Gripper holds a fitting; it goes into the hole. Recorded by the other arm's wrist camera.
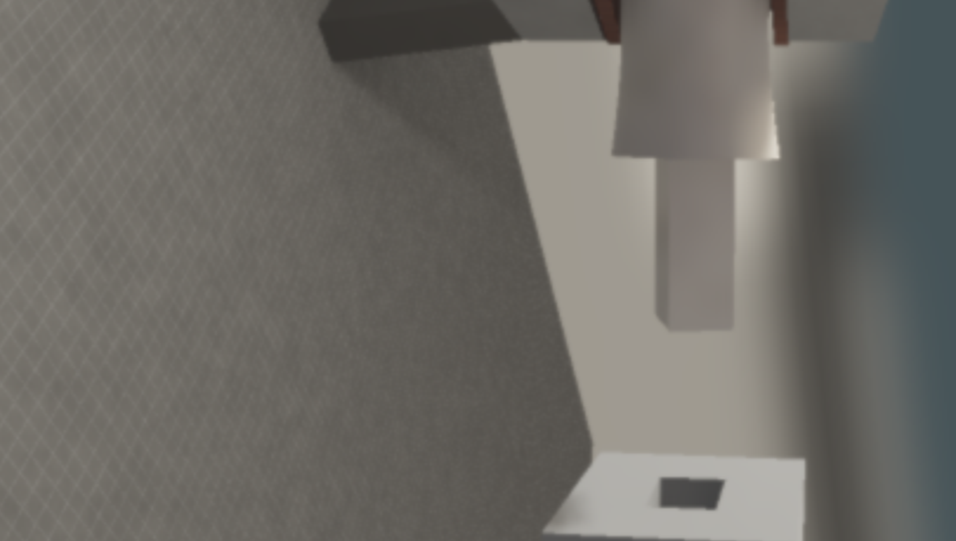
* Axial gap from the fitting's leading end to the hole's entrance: 14 mm
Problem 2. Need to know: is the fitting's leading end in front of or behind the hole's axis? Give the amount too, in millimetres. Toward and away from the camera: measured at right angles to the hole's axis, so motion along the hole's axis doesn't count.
Behind, 5 mm
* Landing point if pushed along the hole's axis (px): [692, 474]
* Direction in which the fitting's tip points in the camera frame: [-0.01, 0.98, 0.22]
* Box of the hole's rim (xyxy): [644, 476, 726, 510]
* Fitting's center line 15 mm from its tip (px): [693, 151]
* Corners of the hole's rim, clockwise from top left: [660, 476], [726, 479], [716, 510], [644, 507]
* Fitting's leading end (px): [693, 323]
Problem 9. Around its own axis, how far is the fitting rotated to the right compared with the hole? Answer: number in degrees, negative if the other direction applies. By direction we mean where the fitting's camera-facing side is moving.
17.5
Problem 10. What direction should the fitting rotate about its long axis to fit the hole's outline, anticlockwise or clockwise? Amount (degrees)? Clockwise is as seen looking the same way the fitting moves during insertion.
Clockwise, 17.5°
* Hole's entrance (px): [686, 492]
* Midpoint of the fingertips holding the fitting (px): [700, 18]
